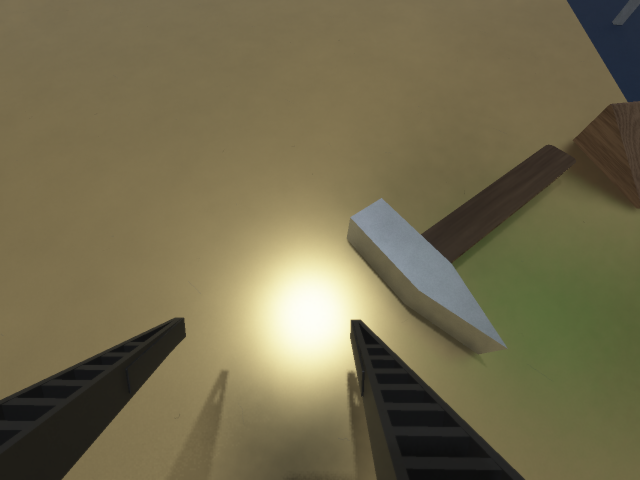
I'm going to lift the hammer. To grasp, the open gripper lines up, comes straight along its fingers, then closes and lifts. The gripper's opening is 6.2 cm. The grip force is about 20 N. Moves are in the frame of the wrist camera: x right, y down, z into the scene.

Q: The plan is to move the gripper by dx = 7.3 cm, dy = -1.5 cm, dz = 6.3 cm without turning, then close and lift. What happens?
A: It's held firmly, and lifts cleanly.

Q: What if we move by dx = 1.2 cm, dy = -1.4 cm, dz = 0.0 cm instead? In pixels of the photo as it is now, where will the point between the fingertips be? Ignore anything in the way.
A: [299, 290]

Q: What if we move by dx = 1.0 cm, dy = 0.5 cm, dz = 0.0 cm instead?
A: [294, 340]

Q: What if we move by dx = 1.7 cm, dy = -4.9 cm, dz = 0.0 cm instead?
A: [312, 198]

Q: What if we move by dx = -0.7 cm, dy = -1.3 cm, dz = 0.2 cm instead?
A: [249, 292]
